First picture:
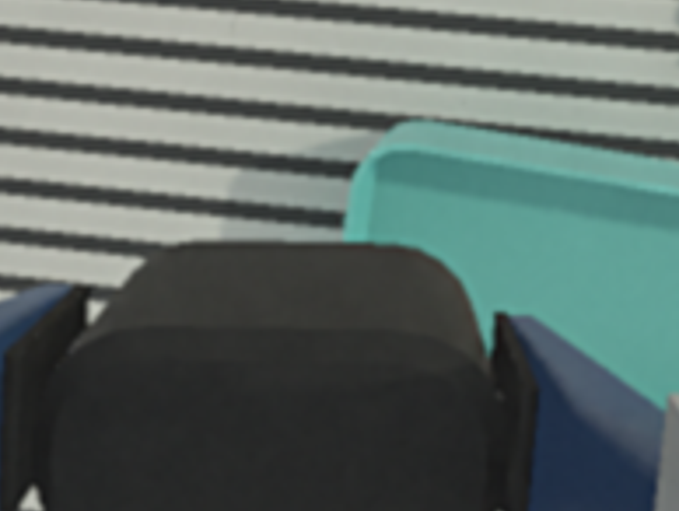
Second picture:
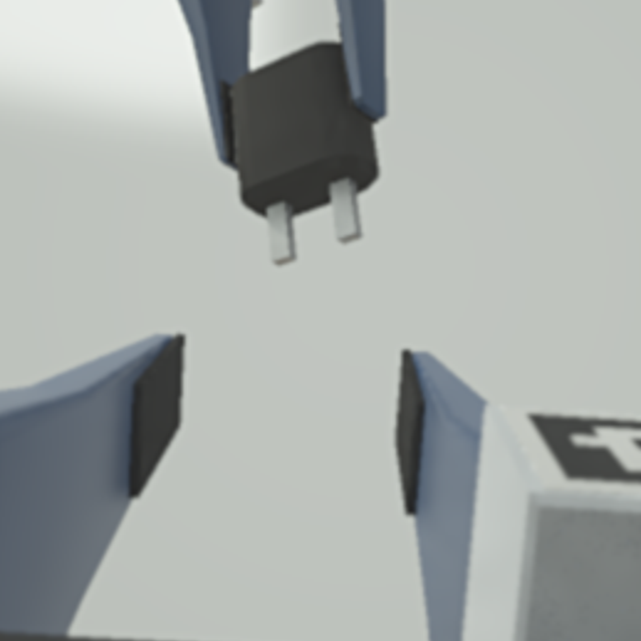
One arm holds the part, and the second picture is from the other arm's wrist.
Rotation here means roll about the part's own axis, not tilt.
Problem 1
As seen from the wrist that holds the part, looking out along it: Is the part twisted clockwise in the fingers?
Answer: no
